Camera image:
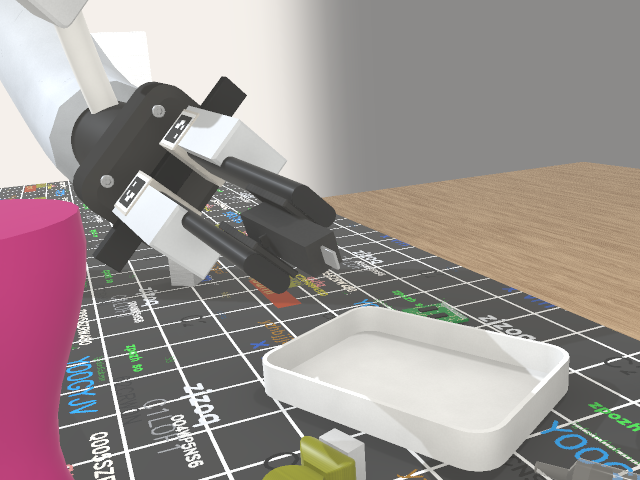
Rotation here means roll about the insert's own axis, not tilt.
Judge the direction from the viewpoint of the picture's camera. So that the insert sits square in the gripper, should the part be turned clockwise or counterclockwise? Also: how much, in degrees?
31° counterclockwise
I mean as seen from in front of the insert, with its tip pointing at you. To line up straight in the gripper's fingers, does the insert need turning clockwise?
No
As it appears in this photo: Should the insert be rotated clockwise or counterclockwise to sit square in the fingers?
Counterclockwise
